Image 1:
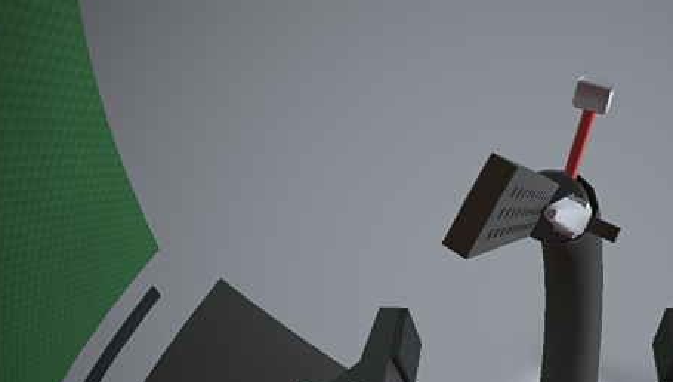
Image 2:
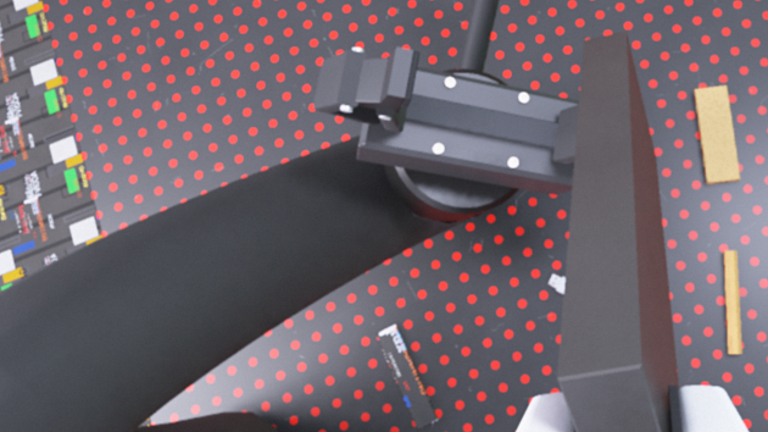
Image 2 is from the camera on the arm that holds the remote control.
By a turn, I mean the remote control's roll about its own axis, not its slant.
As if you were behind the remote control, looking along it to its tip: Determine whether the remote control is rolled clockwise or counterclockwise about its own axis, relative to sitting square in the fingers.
counterclockwise
